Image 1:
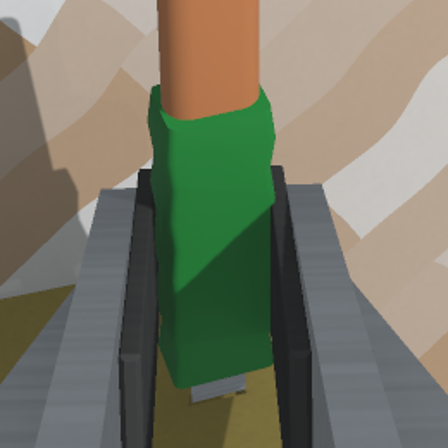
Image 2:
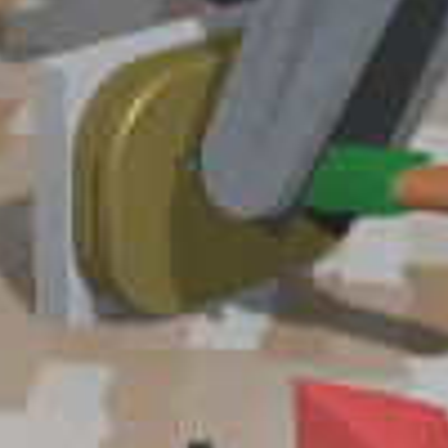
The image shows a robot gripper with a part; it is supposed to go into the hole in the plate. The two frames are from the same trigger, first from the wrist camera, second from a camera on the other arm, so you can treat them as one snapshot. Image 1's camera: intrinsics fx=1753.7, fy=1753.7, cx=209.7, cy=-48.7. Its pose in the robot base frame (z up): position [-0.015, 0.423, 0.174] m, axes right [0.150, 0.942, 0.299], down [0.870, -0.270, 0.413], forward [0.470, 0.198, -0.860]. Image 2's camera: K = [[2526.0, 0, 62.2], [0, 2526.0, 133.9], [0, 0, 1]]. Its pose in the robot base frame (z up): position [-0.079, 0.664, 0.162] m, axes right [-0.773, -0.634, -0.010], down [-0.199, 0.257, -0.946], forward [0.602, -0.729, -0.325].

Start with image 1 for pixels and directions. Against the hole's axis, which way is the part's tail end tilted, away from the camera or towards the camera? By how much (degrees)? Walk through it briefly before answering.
If it were straight, the part would be seen about 50° from end-on
It's seen about 41° from end-on
Its tail end leans 50 - 41 = 9° towards the camera, so its tip points away from the camera
Final answer: 9 degrees towards
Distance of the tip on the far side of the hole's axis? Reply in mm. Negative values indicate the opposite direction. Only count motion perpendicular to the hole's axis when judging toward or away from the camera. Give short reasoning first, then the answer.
Image 1: tip at [216, 390], hole at [216, 392]
Image 2: tip at [192, 161], hole at [190, 162]
Let g be the gap along the axis, d the offset away from image 1's camera, and s the offset to the right in image 1
s ≈ 0.1 mm
In image 1 it looks 0.2 mm out along the axis: 0.77 g + 0.64 d = 0.2
In image 2 it looks -0.1 mm across the axis (down is positive): 0.99 d + 0.17 s = -0.1
Solving: g = 0.4 mm, d = -0.1 mm
Final answer: -0.1
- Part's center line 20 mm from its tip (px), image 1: [212, 215]
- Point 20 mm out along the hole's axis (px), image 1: [211, 191]
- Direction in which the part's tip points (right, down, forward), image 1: [0.02, 0.82, 0.58]
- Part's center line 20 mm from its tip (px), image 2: [326, 176]
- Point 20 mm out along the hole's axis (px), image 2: [320, 205]
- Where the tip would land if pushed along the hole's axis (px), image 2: [190, 161]
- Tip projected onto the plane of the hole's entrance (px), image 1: [216, 393]
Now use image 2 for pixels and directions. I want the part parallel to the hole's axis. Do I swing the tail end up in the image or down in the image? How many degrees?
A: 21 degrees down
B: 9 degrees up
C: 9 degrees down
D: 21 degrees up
C
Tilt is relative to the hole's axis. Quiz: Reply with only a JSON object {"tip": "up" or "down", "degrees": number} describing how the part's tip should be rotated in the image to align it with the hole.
{"tip": "up", "degrees": 9}
